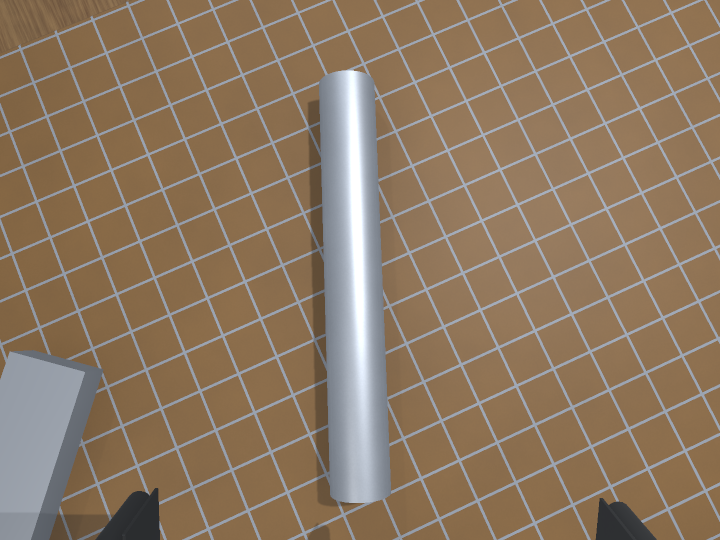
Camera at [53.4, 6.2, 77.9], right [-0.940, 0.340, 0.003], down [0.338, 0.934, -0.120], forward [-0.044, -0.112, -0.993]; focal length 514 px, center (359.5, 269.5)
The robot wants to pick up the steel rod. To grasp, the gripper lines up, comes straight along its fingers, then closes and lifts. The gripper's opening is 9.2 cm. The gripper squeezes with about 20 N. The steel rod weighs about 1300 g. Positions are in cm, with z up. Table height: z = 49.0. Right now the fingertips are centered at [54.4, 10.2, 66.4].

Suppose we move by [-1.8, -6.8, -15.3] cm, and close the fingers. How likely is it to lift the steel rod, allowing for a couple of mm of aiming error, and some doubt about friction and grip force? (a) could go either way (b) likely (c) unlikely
a

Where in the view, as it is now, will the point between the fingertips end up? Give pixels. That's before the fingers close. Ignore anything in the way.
[354, 278]

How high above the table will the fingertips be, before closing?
2.1 cm

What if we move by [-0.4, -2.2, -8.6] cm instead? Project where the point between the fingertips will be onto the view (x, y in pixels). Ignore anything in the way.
[359, 384]

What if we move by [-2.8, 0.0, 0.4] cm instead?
[505, 490]
